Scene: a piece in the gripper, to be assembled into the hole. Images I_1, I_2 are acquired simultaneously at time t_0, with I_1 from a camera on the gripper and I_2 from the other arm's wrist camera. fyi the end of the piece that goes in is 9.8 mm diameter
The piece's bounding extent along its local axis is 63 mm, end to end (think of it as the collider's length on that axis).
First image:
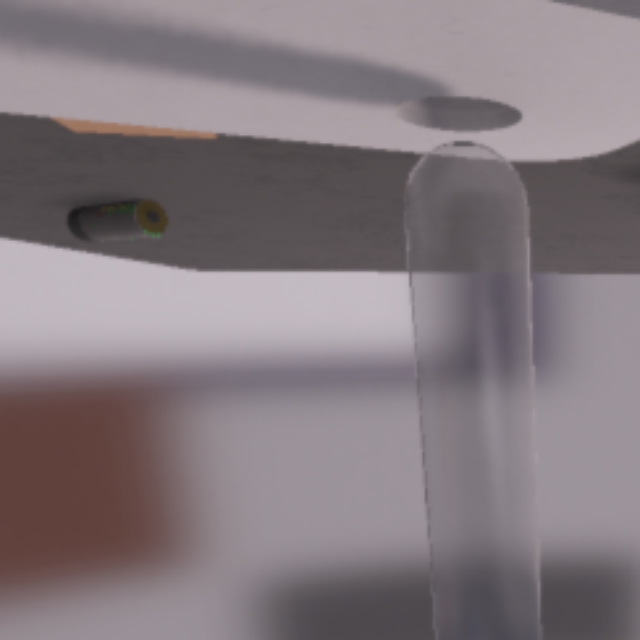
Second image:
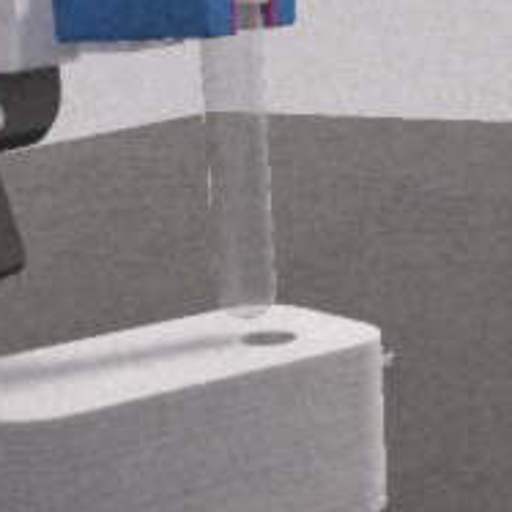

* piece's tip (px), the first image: (463, 143)
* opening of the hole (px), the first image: (459, 115)
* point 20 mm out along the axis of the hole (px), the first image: (469, 361)
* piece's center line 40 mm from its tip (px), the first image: (487, 614)
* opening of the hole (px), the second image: (266, 338)
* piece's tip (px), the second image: (247, 318)
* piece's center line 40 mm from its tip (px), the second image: (232, 68)
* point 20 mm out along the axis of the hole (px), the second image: (259, 216)
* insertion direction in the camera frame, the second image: [0.05, 0.93, 0.37]
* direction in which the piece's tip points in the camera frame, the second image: [0.05, 0.93, 0.36]
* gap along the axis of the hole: 3.0 mm
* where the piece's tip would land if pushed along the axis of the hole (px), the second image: (248, 335)
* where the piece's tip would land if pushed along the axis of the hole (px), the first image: (461, 101)

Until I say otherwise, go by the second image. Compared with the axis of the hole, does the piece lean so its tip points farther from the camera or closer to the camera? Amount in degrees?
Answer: closer, 1°

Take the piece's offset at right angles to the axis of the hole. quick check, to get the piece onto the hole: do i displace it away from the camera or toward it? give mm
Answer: toward the camera, 2.5 mm

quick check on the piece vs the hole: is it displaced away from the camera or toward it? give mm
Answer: away from the camera, 2.5 mm

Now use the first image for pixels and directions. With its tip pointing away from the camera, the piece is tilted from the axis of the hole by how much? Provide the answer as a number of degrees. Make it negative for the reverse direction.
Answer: 1
